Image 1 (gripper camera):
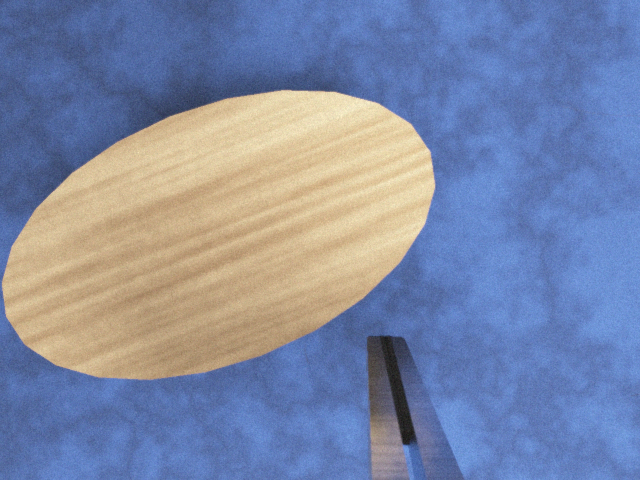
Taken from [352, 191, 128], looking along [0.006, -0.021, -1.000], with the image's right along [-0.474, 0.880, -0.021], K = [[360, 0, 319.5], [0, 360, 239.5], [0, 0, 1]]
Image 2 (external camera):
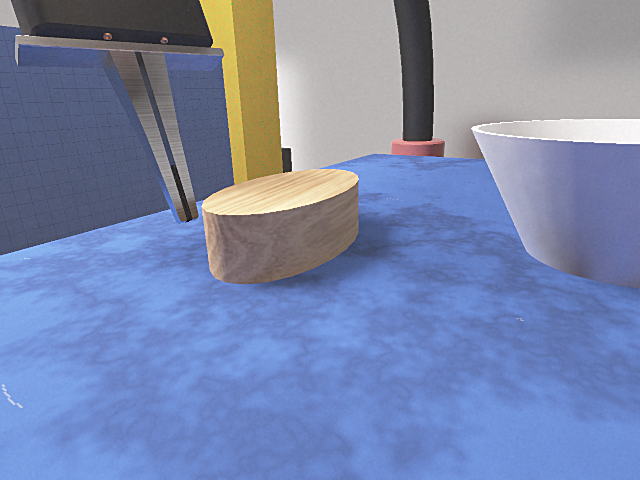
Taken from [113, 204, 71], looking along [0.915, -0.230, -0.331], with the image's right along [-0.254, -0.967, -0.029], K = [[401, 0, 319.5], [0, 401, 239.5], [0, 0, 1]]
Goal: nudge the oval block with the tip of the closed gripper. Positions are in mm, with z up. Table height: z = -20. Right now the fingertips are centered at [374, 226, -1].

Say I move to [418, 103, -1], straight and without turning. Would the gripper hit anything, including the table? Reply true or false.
true

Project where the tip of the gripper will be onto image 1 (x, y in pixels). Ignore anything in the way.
[29, 287]

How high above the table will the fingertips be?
19 mm
